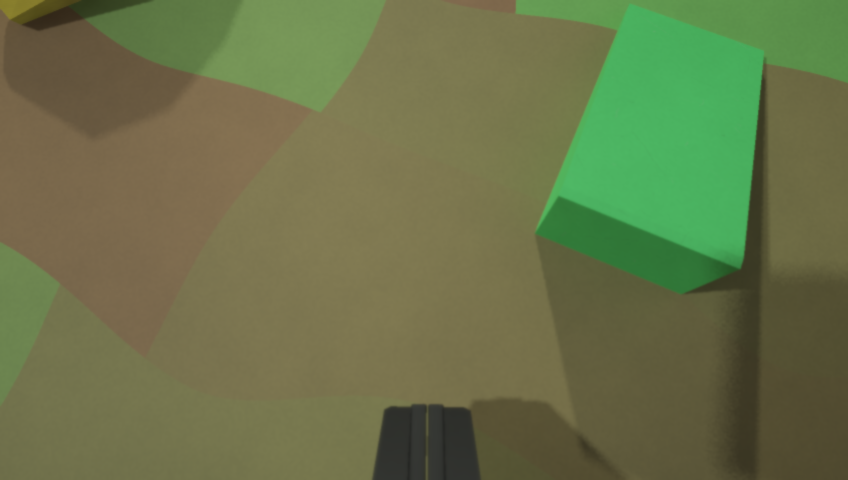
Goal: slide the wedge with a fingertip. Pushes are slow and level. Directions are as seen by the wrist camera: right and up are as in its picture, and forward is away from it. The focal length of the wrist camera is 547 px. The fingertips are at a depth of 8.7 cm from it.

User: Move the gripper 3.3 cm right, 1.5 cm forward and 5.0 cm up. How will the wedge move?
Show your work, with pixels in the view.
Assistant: The push goes from (427, 425) to (605, 129).
In the view, it goes mostly up.
The center of mass is at (654, 156). Projected to the push's height, it's at (673, 135).
The push's line passes left of the center of mass.
Pushing up, left of the center of mass, turns it clockwise.
Answer: It slides, and turns clockwise by about 20° (seen from above).

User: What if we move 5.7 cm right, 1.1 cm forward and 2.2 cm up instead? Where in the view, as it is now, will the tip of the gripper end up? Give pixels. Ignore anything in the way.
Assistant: (747, 281)
